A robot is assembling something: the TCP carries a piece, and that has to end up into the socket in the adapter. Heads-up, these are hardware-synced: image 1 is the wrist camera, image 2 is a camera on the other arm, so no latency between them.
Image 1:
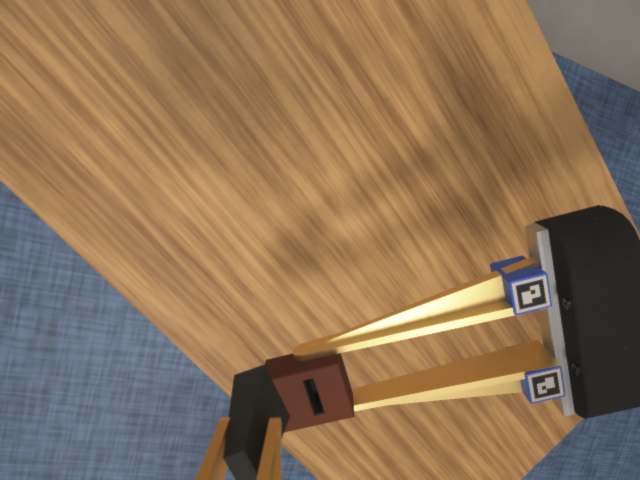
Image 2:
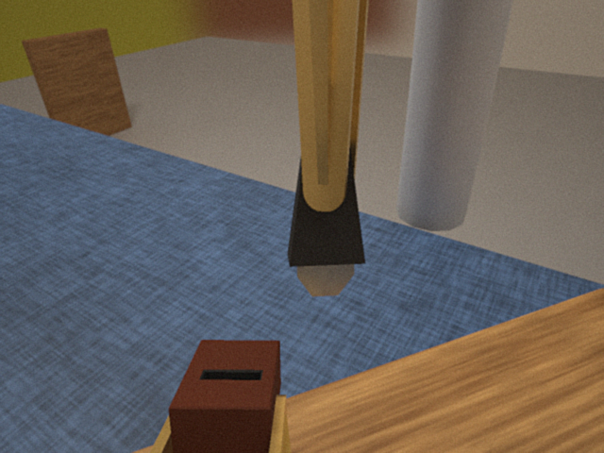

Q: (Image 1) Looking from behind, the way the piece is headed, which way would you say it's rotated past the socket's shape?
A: Counterclockwise.
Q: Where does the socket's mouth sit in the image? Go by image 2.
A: (231, 374)
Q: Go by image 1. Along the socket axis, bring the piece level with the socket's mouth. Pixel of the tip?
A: (274, 345)
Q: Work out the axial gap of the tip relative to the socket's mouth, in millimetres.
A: 24.2
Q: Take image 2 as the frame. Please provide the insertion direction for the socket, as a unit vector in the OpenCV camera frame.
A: [0.01, 0.96, 0.27]
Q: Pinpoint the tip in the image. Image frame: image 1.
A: (267, 376)
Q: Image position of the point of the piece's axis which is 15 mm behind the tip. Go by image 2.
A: (325, 252)
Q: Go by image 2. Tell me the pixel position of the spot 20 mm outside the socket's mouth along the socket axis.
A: (228, 320)
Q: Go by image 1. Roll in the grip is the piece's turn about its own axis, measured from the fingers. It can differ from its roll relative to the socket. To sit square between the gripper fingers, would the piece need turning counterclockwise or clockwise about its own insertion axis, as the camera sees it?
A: Clockwise
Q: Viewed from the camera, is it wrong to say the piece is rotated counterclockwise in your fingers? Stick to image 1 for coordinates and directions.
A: No
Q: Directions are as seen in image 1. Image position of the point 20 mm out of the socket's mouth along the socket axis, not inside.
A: (312, 426)
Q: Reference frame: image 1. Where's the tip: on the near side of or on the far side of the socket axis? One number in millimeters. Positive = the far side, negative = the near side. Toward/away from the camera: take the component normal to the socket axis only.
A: -24.4
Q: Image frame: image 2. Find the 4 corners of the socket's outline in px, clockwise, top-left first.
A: (204, 370), (261, 370), (259, 379), (201, 378)
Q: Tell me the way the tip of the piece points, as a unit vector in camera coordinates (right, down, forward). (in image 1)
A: [0.03, -0.28, 0.96]
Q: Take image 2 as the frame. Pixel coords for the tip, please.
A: (324, 294)
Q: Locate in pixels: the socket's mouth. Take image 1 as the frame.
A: (313, 397)
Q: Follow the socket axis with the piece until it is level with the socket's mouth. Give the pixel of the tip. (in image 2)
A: (324, 358)
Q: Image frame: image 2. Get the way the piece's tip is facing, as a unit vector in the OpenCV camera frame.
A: [0.01, 0.96, 0.26]
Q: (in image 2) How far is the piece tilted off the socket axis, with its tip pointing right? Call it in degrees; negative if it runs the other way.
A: 0
